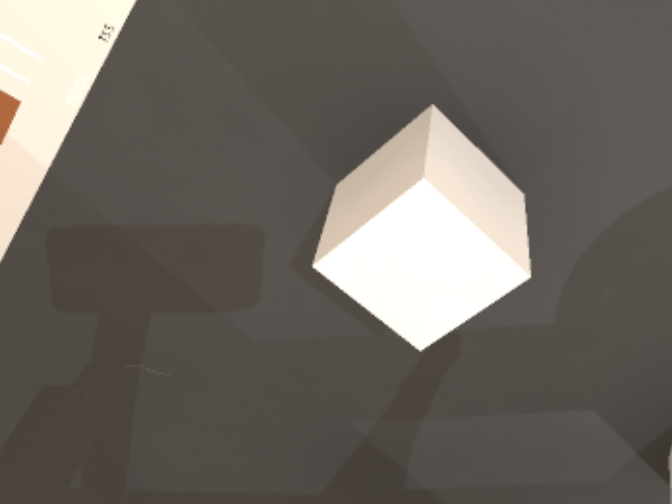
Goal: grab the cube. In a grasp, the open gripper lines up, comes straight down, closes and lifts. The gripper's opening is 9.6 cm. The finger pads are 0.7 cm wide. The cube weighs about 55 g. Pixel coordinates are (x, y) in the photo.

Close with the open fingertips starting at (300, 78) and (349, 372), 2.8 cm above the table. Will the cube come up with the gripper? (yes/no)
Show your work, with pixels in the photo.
Way in: clear.
The fingers overlap it by 1.1 cm from their tips.
They only catch its edge, so the first finger pushes it aside.
Answer: no
